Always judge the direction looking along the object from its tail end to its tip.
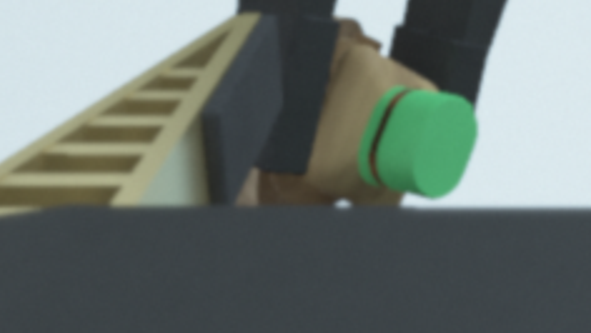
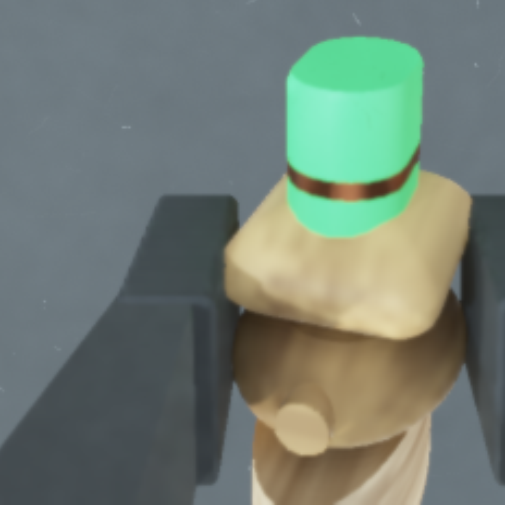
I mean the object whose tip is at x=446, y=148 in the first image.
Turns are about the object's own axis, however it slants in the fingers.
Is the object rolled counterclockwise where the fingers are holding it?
Yes
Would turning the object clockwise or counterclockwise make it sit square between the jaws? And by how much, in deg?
17° clockwise
